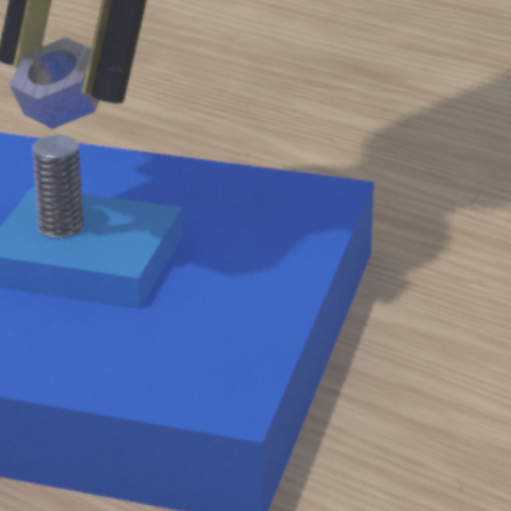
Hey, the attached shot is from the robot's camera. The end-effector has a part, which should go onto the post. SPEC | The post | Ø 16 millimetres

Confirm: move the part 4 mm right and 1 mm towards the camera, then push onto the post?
No. That move goes the wrong way. Swing the part's top 17° right and 12° away from the camera, pivoting on its bottom. Move the part 4 mm left and 1 mm towards the camera. Then push it straight on.
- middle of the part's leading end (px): (66, 98)
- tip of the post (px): (55, 145)
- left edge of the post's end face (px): (33, 146)
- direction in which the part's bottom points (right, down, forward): [0.28, 0.70, 0.65]
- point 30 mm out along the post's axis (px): (50, 62)
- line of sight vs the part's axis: 53°
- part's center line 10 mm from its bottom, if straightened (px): (64, 70)
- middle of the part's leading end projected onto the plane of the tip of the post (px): (68, 142)
